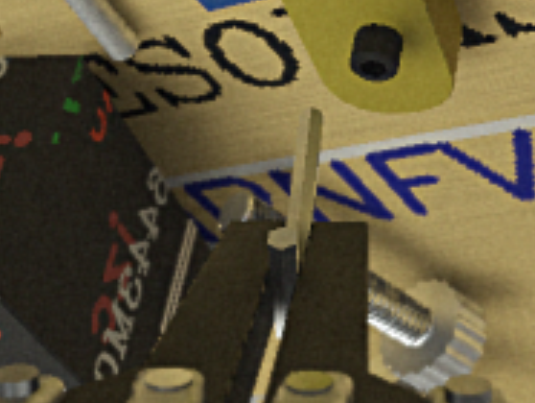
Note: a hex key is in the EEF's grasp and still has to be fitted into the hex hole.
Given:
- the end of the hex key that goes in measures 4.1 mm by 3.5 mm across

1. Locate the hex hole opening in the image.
(373, 68)
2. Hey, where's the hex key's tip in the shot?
(311, 115)
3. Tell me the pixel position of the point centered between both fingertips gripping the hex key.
(299, 251)
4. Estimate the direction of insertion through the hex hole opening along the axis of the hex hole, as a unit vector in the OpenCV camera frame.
[0.17, -0.83, 0.52]
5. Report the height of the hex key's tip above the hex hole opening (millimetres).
8.1 mm
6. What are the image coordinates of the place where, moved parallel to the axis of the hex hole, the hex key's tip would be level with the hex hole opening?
(320, 74)
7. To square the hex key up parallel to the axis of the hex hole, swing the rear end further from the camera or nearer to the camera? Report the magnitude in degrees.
further, 18.1 degrees
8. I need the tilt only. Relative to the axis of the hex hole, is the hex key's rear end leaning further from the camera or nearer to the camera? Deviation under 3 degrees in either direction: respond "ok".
nearer
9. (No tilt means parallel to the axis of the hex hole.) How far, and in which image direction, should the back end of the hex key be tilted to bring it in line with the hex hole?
4.0° to the left
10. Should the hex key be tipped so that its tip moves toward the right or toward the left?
Its tip should move toward the right.
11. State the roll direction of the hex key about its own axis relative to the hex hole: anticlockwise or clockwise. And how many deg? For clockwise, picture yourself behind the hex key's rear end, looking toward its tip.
Can't tell exactly from this view: probably between 38.0 degrees clockwise and 7.0 degrees anticlockwise. A closer look or another angle would help.
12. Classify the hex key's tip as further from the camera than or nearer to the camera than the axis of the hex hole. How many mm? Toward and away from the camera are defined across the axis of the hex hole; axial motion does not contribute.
further, 4.3 mm
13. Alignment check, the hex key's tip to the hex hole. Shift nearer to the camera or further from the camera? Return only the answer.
nearer
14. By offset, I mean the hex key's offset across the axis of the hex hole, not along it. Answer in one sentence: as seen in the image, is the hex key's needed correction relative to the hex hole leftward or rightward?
Its needed correction is rightward.
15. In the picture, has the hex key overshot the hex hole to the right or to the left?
It has overshot to the left.
